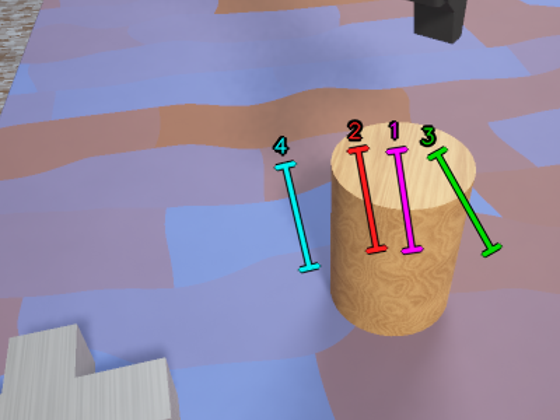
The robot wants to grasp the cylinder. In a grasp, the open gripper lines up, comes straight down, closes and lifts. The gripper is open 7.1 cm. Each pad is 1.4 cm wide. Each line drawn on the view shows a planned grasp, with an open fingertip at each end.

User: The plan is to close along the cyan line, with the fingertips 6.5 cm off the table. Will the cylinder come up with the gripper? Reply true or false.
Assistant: false
